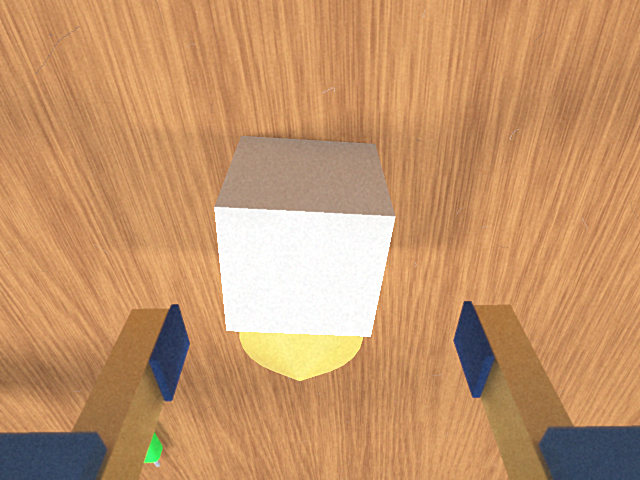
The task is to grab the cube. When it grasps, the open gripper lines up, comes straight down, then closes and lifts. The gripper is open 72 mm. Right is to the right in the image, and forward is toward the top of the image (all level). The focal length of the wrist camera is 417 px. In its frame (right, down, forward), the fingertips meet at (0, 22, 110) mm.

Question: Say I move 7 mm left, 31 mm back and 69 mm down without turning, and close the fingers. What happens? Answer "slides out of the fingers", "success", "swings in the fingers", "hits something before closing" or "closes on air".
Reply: success

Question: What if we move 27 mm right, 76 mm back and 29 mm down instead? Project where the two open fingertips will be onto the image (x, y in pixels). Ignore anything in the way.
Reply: (299, 395) and (467, 393)

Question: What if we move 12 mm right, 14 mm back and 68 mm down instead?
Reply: (261, 223) and (434, 221)

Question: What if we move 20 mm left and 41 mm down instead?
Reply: (158, 233) and (367, 231)

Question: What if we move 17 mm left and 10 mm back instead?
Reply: (131, 348) and (390, 345)

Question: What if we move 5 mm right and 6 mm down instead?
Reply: (206, 308) and (468, 305)

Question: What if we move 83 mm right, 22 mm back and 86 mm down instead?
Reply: (422, 215) and (577, 213)
